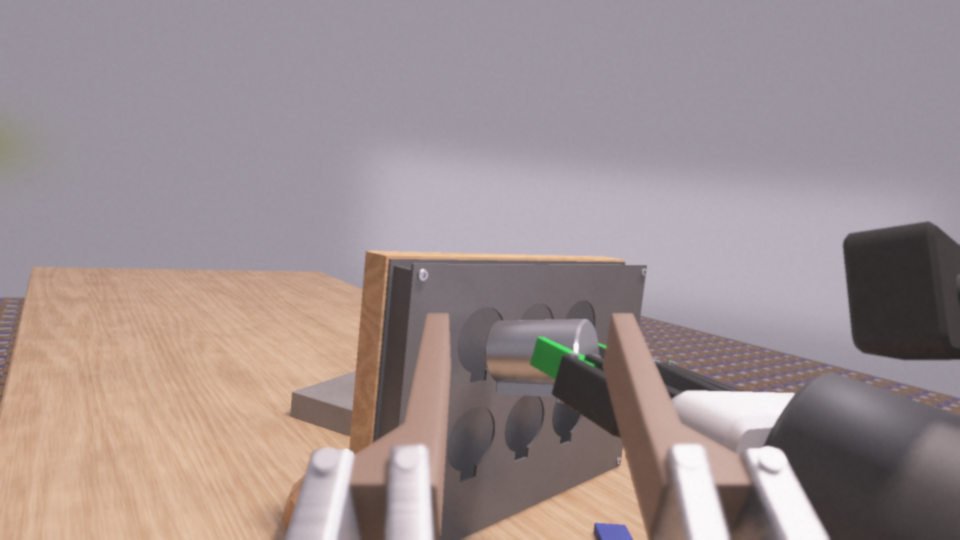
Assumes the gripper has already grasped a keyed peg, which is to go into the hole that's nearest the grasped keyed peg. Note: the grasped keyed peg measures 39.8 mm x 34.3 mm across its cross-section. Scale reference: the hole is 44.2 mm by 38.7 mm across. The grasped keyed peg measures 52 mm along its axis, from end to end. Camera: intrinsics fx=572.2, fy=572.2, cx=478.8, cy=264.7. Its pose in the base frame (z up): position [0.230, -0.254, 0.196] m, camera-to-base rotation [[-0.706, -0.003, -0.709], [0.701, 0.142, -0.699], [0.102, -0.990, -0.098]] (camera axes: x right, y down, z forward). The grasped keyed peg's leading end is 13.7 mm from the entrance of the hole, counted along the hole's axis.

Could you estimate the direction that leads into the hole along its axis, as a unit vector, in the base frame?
[0.00, -1.00, 0.00]
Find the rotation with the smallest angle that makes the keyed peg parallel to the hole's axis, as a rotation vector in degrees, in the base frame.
[-12, 0, -15]
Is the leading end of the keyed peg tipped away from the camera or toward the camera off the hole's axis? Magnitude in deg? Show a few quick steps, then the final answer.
If it were straight, the keyed peg would be seen about 50° from end-on
It's seen about 62° from end-on
Its tail end leans 62 - 50 = 12° away from the camera, so its leading end points toward the camera
Answer: Toward, 12 degrees
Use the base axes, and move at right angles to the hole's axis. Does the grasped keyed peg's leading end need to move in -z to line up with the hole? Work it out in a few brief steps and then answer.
Move down in the image ≈ -3.0 mm, along [0.31, 0.00, -0.95]
Move away from the camera ≈ -0.9 mm, along [-0.95, 0.00, -0.31]
z: -3.0 × -0.95 + -0.9 × -0.31 = 3.1 mm
Answer: No
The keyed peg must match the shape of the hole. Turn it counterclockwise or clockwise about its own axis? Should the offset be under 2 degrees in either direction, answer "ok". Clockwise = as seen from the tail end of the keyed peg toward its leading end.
Counterclockwise
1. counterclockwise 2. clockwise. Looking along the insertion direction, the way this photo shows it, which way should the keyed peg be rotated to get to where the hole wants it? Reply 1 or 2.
1
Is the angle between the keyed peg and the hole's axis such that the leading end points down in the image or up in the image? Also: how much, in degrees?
Down, 16 degrees
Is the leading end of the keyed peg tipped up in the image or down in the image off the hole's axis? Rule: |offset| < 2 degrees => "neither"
Down
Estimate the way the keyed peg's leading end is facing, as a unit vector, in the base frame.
[0.26, -0.94, -0.20]
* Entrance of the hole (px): (482, 340)
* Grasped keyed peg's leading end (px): (499, 351)
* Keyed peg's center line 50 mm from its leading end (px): (585, 352)
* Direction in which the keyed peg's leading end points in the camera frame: [-0.86, 0.07, 0.50]
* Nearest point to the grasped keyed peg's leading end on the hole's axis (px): (499, 346)
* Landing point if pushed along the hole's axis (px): (481, 345)
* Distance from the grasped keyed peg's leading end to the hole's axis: 3.1 mm
